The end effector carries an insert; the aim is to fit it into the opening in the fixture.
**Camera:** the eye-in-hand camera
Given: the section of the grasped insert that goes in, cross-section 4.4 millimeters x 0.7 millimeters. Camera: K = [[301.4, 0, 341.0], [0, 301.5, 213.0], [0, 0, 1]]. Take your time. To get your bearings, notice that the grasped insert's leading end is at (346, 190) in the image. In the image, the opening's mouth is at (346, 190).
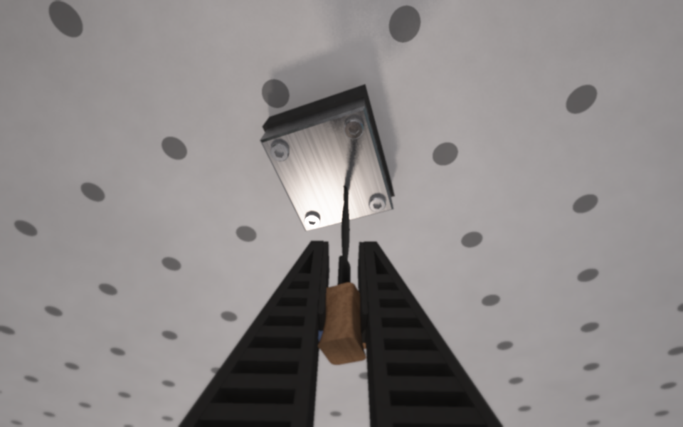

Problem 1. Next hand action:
Roll the insert 3° clockwise, as seen from its back end. Then guide it straight in.
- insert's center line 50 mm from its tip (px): (343, 296)
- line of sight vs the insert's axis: 31°
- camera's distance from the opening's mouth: 11.5 cm
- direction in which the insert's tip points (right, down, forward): [0.03, -0.57, 0.82]

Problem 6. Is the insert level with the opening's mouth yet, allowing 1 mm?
yes
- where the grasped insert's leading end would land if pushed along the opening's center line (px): (346, 190)
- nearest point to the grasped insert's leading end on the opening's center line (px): (346, 190)
